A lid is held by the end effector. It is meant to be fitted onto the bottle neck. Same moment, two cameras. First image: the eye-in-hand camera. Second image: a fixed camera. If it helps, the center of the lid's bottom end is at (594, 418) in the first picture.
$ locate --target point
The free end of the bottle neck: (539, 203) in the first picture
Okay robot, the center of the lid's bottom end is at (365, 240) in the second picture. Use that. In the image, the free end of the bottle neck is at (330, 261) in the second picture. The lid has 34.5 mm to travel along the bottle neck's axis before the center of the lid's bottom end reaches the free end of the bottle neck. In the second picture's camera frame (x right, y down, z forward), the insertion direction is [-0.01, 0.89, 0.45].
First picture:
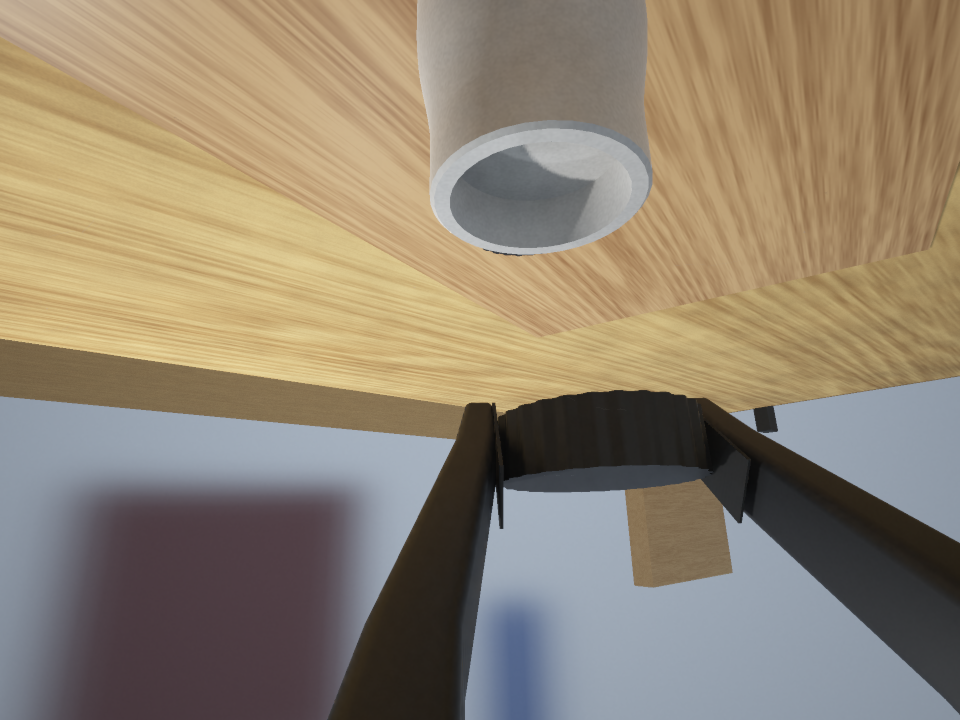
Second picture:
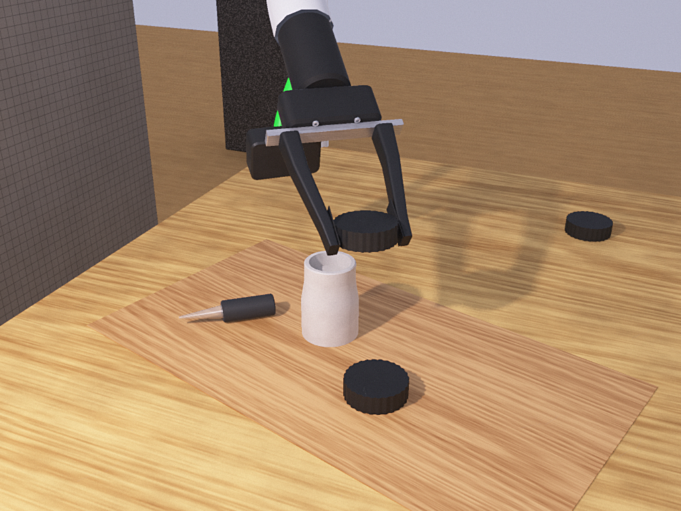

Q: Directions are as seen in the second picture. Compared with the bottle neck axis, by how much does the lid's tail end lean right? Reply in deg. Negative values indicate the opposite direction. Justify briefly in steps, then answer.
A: Leading end at (365, 240)
10 mm back along its center line: (365, 227)
If it were straight, that would be at (365, 227)
The difference has a component of 0.1 px left
At about 1.37 px/mm, that's 0.1 / 1.37 = 0.1 mm
Its tail end leans asin(0.1 / 10) = 1° that way, so its leading end points right
Answer: -1

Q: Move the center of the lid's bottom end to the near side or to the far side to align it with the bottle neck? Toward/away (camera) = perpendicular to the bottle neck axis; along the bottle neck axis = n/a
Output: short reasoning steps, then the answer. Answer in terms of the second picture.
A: The second picture: leading end at (365, 240), bottle neck at (330, 261)
The first picture: leading end at (594, 418), bottle neck at (539, 203)
Let g be the gap along the axis, d the offset away from the second picture's camera, and s the offset to the right in the second picture
s ≈ 27.0 mm
In the second picture it looks 15.9 mm out along the axis: 0.89 g + 0.46 d - 0.01 s = 15.9
In the first picture it looks 50.9 mm out along the axis: 0.84 g - 0.49 d + 0.24 s = 50.9
Solving: g = 34.5 mm, d = -31.6 mm
Answer: far side

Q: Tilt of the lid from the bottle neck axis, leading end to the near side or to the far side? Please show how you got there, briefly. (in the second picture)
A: Leading end at (365, 240)
10 mm back along its center line: (365, 227)
If it were straight, that would be at (365, 227)
The difference has a component of 0.3 px to the far side
At about 0.57 px/mm, that's 0.3 / 0.57 = 0.5 mm
Its tail end leans asin(0.5 / 10) = 3° that way, so its leading end points to the near side
Answer: near side
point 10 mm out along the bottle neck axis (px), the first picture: (542, 251)
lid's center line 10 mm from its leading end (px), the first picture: (599, 460)
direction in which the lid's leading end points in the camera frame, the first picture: [-0.03, -0.94, 0.35]
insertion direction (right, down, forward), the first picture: [-0.02, -0.96, 0.29]
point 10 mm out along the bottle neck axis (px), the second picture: (330, 250)
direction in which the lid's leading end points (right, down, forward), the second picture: [0.00, 0.92, 0.40]
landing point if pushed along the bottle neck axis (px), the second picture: (364, 281)
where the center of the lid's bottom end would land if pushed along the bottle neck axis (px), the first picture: (583, 287)
